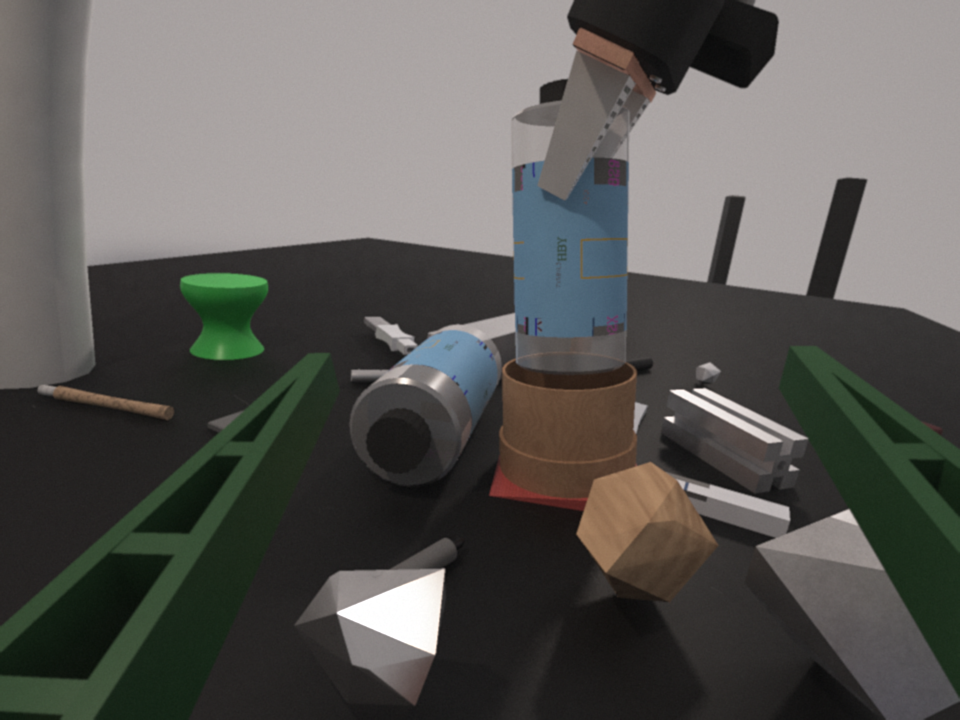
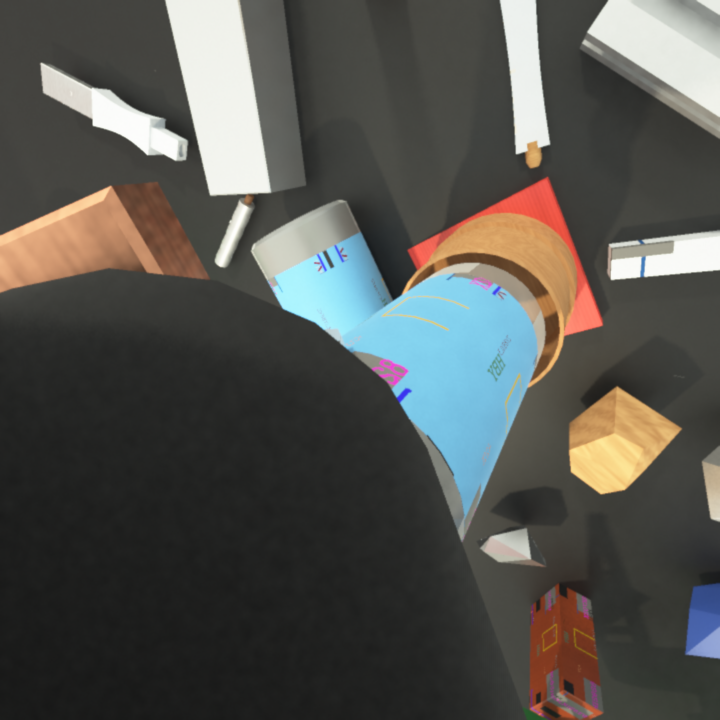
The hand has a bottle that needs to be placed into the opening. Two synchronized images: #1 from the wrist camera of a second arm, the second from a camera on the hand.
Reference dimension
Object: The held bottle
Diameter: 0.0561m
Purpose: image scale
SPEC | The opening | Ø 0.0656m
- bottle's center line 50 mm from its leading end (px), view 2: (425, 385)
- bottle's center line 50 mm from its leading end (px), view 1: (569, 266)
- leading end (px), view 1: (570, 363)

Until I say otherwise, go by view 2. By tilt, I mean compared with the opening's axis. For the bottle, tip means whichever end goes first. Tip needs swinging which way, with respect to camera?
Toward the camera.

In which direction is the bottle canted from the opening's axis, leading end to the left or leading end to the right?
right

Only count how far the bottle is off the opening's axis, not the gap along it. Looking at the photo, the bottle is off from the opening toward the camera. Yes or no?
Yes

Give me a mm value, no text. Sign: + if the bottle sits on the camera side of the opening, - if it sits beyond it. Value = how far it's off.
1.5
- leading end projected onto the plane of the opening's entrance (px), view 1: (570, 368)
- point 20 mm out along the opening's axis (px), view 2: (460, 352)
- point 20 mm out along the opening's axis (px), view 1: (569, 331)
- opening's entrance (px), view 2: (473, 329)
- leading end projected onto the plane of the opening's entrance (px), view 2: (474, 326)
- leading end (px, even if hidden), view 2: (472, 329)
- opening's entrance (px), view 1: (568, 369)
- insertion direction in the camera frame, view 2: [0.46, -0.49, 0.74]
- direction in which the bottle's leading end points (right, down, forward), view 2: [0.52, -0.42, 0.75]

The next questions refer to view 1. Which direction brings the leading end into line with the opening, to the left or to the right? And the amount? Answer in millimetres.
left, 0.9 mm

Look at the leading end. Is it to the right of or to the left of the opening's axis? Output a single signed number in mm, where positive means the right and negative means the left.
0.9
